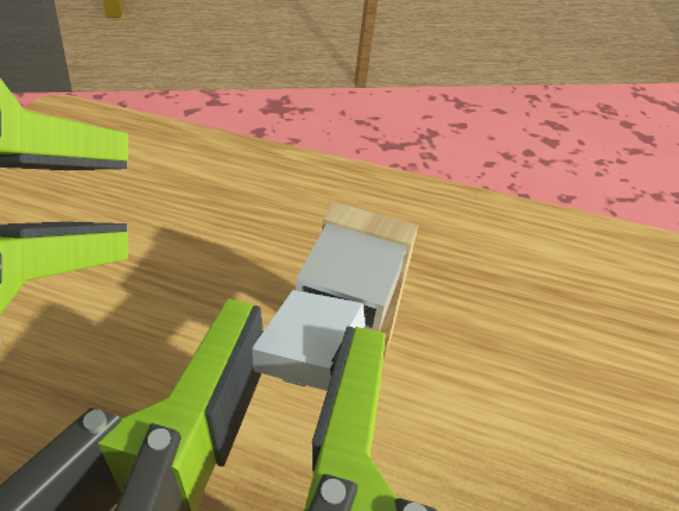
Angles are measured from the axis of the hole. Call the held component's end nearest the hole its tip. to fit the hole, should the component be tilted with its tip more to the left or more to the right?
left

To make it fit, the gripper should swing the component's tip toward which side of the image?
Left

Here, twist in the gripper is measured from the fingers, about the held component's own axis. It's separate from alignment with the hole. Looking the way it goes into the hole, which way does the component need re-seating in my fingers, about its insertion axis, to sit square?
Clockwise

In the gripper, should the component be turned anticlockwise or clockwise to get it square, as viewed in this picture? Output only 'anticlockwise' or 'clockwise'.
clockwise

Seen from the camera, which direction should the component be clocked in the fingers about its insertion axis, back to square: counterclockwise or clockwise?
clockwise

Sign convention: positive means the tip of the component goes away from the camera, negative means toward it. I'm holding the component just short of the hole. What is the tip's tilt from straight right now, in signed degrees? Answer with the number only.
2

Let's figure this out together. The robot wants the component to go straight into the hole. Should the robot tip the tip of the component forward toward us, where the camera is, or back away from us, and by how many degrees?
Forward toward us, 2 degrees.

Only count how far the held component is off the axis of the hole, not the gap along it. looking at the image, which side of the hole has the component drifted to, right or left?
left

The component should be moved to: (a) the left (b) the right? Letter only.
b

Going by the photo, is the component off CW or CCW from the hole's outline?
It's off 13° CCW.

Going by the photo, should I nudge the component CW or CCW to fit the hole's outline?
Nudge it 13° CW.
